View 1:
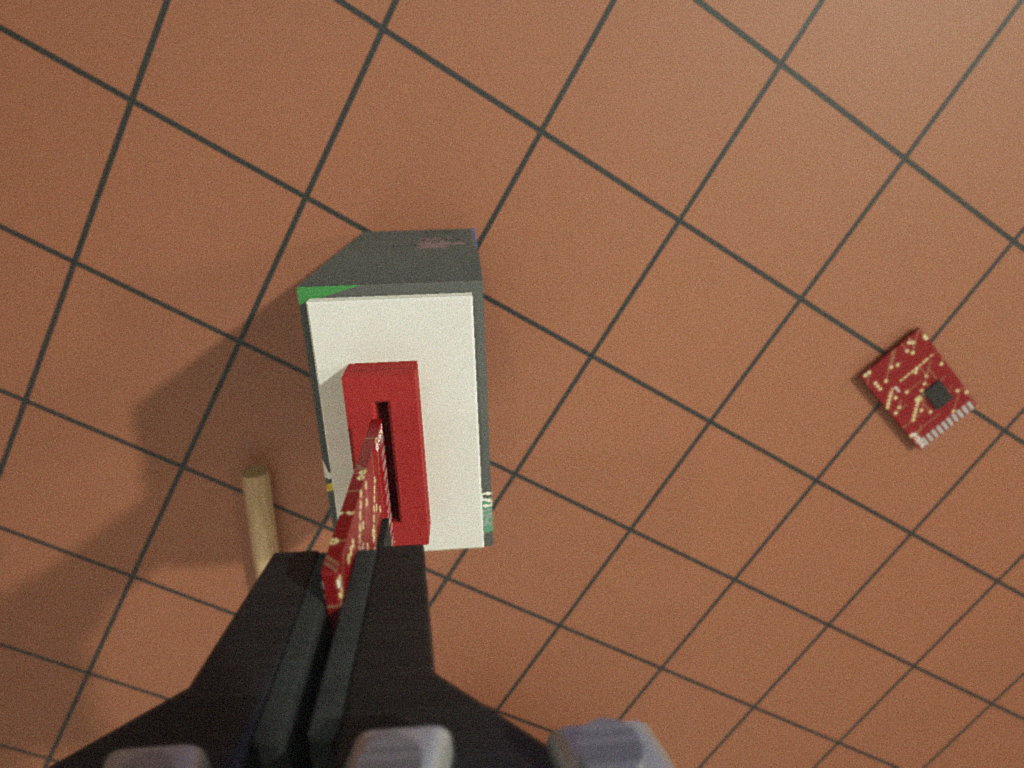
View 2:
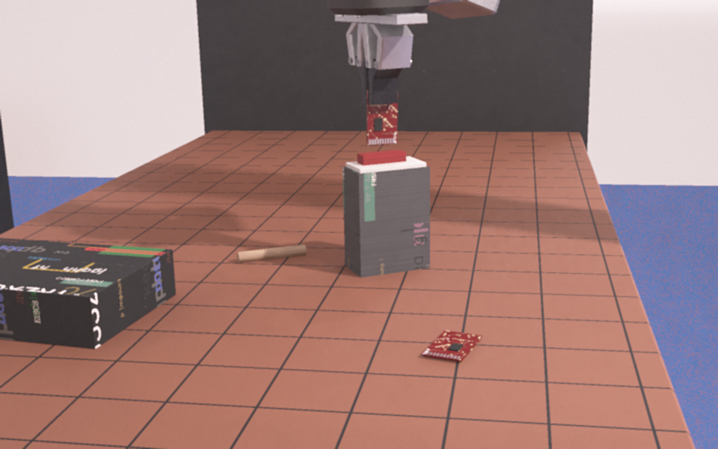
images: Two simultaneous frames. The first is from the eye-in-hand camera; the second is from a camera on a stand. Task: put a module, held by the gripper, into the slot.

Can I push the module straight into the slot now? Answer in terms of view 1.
Yes. It's lined up and straight, so push it straight in.
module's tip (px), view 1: (383, 483)
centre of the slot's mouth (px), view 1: (387, 466)
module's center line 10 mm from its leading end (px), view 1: (376, 516)
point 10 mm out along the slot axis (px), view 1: (380, 496)
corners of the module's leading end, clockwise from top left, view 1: (371, 418), (381, 417), (394, 543), (385, 543)
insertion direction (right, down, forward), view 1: [-0.08, -0.36, 0.93]
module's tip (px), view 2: (381, 144)
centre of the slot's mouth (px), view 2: (381, 152)
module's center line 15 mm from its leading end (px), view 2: (382, 123)
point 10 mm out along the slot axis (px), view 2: (381, 138)
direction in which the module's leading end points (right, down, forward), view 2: [0.00, 0.97, 0.26]
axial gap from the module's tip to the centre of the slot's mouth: 0.0061 m
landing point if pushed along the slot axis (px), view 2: (381, 152)
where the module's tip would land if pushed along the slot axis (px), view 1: (387, 465)
